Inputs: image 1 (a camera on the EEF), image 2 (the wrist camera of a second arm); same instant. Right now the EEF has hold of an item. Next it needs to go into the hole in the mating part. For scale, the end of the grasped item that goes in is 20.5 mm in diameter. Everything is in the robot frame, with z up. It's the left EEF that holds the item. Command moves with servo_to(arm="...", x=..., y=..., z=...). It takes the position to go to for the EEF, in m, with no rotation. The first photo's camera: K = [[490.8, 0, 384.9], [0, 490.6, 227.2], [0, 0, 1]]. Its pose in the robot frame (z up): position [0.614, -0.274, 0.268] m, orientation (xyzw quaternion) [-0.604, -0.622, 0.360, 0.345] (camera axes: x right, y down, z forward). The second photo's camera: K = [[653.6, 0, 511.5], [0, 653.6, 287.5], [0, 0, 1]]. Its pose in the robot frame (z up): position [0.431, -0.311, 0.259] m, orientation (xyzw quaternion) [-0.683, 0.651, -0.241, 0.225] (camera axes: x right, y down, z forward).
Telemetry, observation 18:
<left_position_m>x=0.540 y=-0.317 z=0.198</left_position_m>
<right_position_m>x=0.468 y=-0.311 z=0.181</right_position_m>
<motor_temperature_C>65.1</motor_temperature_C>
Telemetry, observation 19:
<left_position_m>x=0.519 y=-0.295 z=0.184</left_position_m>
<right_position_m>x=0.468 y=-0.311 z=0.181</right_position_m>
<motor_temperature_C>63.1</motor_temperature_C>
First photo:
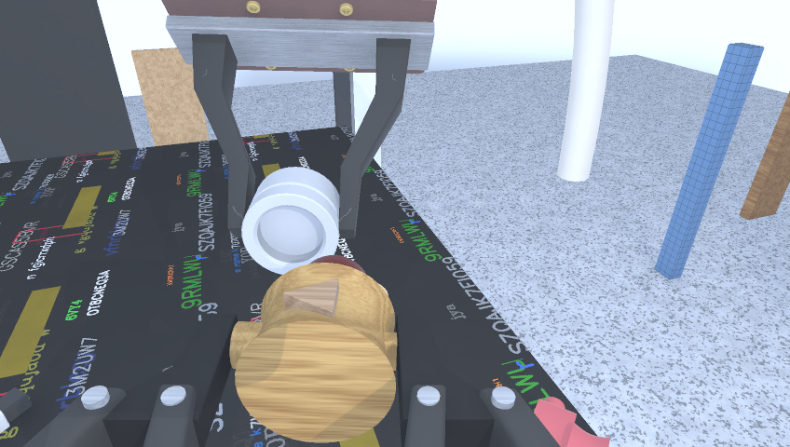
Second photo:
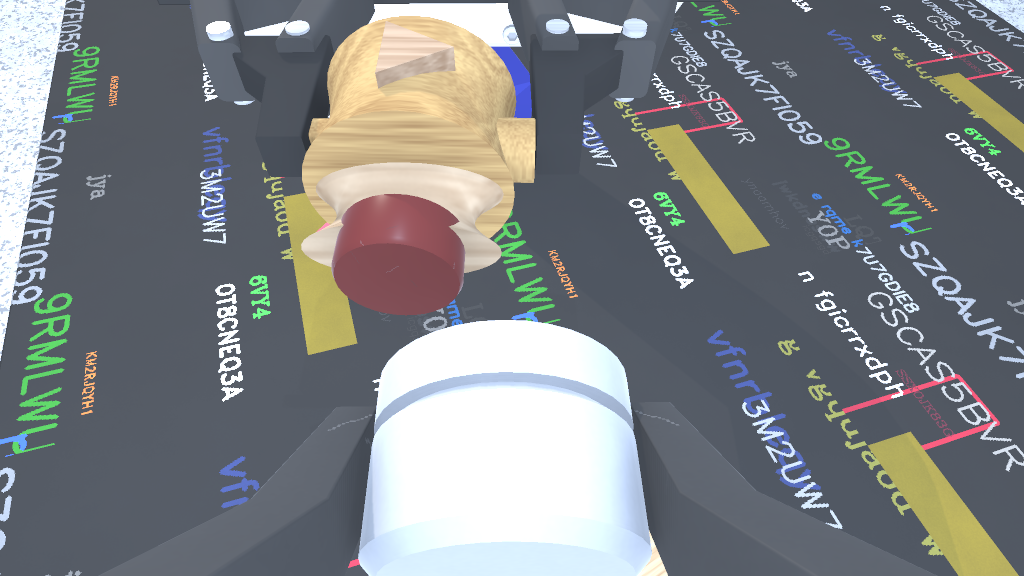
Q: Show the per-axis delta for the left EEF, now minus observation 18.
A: x=-0.021 y=0.022 z=-0.014
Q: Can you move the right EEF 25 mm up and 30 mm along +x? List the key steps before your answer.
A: Now at x=0.468 y=-0.311 z=0.181
Move by x=0.030 y=0.000 z=0.025
x: 0.468 + 0.030 = 0.498
y: -0.311 + 0.000 = -0.311
z: 0.181 + 0.025 = 0.206
=> servo_to(arm="right", x=0.498, y=-0.311, z=0.206)
